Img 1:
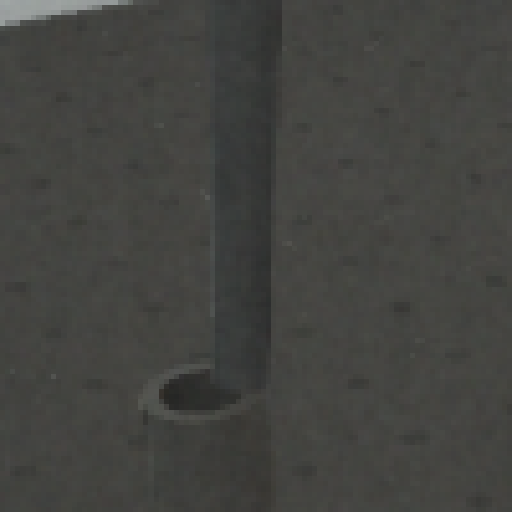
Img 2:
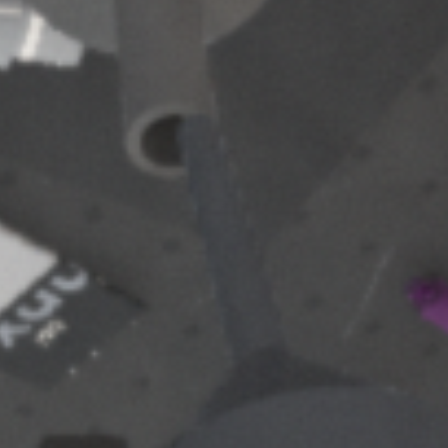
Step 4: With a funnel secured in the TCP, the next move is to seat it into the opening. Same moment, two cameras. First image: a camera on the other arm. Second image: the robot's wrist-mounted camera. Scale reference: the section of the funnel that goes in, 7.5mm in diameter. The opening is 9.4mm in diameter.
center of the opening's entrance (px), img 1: [203, 390]
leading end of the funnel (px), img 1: [240, 380]
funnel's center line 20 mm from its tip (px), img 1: [242, 198]
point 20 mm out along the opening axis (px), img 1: [181, 215]
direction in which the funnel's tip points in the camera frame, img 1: [-0.01, 0.92, 0.39]
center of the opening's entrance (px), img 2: [173, 141]
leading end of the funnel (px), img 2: [198, 131]
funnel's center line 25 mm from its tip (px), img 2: [229, 243]
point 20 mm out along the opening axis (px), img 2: [187, 244]
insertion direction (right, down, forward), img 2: [-0.14, -0.79, 0.59]
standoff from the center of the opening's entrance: 0.6 mm
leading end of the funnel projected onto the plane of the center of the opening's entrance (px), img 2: [198, 128]
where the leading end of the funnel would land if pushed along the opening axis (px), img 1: [241, 386]
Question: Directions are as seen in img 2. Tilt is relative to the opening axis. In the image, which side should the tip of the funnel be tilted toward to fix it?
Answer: Right
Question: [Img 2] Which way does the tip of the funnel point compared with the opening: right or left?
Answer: Left
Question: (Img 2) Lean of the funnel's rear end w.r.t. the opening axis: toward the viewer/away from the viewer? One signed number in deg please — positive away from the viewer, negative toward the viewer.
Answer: -7
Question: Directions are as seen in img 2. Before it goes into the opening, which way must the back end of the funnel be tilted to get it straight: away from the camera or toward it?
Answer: The back end must be tilted 7° away from the camera.
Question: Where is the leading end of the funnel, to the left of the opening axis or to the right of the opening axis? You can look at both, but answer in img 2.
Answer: right
